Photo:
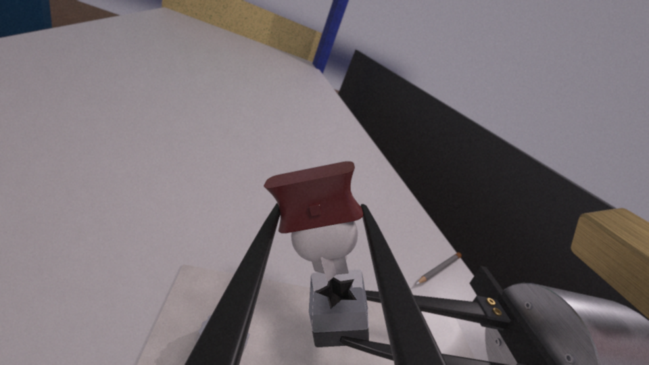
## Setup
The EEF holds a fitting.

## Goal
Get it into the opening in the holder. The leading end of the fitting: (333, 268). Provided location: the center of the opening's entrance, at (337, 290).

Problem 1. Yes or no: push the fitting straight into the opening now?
No. Tilt the fitting's back end 6.5 deg right and 3.5 deg towards the camera, pivoting on its tip. Shift the fitting 1 mm right and 4 mm towards the camera. Then guide it straight in.

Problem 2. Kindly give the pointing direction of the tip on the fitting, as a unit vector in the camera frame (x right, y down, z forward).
[0.21, 0.90, 0.38]

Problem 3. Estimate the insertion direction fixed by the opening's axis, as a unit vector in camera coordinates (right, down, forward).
[0.10, 0.89, 0.44]

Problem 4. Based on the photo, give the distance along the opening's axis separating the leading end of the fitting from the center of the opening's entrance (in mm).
12 mm
